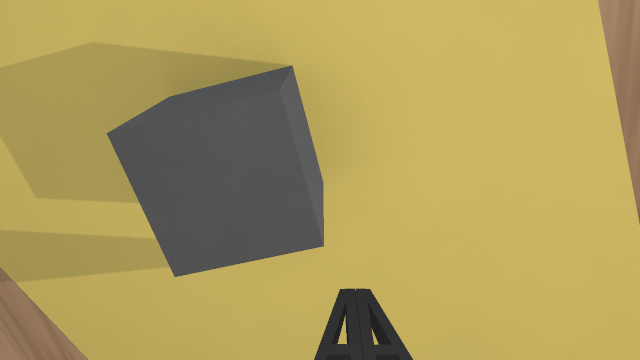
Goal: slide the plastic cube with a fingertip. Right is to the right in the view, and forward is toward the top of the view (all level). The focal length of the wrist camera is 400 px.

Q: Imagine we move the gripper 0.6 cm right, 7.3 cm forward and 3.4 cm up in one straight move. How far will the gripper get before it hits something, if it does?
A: All the way

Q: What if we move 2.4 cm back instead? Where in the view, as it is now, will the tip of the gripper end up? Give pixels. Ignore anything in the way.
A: [352, 347]

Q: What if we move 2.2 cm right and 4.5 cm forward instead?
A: [431, 174]

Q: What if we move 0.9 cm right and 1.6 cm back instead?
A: [377, 330]
